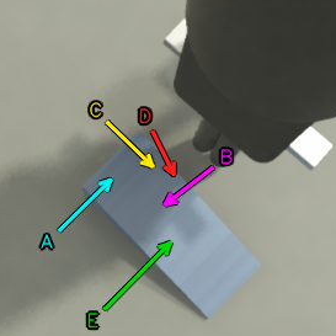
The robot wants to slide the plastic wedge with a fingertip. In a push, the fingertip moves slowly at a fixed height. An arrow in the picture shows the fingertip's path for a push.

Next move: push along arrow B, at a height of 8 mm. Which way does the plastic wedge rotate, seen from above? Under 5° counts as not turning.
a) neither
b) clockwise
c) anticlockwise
a
